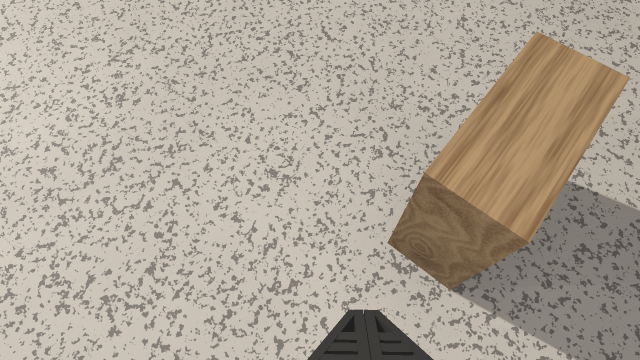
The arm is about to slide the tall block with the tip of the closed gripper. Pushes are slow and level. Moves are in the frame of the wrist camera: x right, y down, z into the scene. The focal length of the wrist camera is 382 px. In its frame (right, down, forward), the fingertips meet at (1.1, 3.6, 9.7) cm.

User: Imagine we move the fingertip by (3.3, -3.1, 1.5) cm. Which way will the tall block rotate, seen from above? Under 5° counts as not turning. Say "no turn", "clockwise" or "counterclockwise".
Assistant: no turn

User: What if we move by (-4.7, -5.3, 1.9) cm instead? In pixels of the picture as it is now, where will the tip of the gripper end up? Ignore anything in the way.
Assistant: (200, 122)

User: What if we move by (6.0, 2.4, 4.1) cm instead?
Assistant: (517, 344)

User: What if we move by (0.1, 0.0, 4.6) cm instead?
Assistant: (352, 274)
